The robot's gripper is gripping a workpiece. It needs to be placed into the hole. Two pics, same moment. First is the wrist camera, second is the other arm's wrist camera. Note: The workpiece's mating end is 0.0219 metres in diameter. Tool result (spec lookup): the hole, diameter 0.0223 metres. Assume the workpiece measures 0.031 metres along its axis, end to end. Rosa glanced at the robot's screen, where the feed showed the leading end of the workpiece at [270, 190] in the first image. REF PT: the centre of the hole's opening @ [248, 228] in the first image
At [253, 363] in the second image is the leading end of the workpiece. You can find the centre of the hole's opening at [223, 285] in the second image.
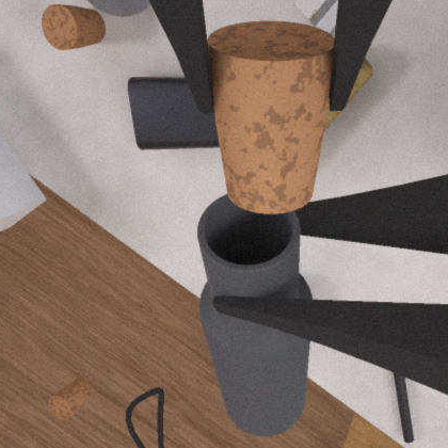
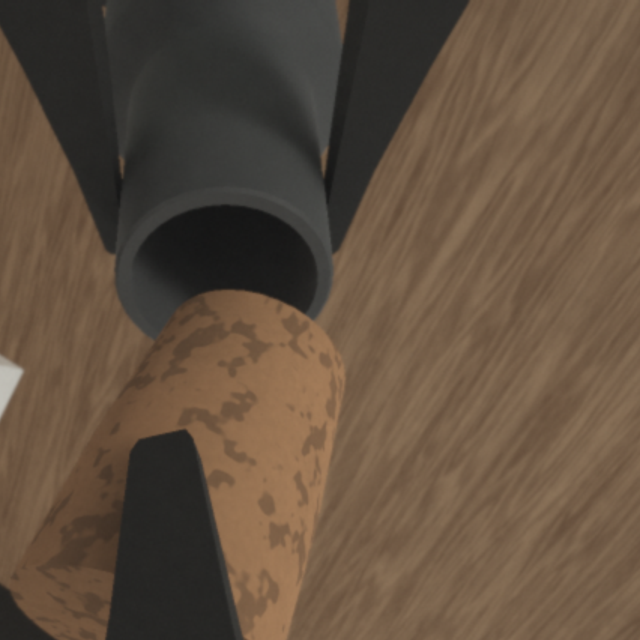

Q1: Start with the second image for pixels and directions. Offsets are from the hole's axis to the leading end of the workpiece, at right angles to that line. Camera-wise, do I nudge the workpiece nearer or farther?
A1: farther
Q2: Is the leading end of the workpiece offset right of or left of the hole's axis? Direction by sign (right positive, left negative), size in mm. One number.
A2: 3.0
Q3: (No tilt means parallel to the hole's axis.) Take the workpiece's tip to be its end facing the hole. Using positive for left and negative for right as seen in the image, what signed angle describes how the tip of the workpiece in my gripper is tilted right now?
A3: -19.1°
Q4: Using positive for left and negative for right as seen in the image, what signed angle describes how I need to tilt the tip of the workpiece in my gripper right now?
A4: 19.1°
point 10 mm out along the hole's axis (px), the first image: [246, 202]
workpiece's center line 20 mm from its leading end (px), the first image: [271, 100]
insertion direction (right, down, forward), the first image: [0.01, 0.49, 0.87]
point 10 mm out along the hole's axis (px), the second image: [224, 347]
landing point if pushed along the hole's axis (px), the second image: [248, 240]
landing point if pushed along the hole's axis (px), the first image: [272, 240]
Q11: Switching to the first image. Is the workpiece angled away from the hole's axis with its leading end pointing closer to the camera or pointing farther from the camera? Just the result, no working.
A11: closer
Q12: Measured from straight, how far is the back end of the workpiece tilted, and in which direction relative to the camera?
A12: 18.8°, away from the camera
